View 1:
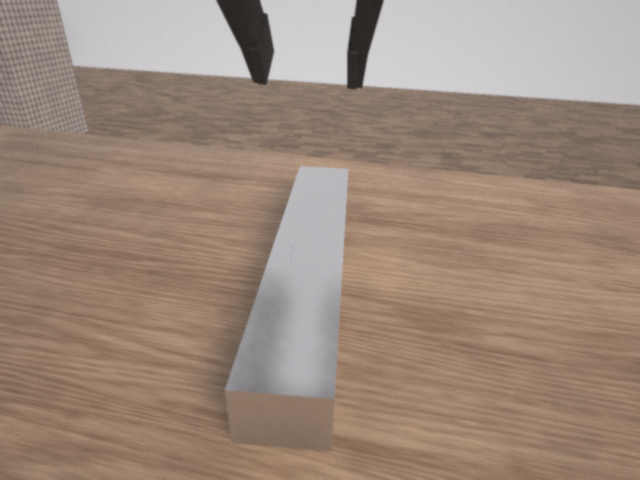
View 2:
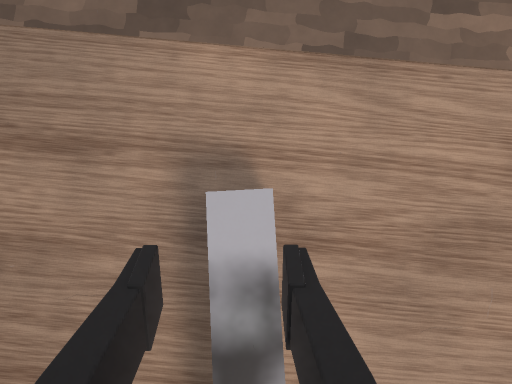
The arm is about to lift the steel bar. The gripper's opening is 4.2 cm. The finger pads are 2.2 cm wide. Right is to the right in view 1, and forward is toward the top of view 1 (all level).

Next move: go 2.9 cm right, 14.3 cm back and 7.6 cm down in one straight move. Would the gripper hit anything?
Yes.
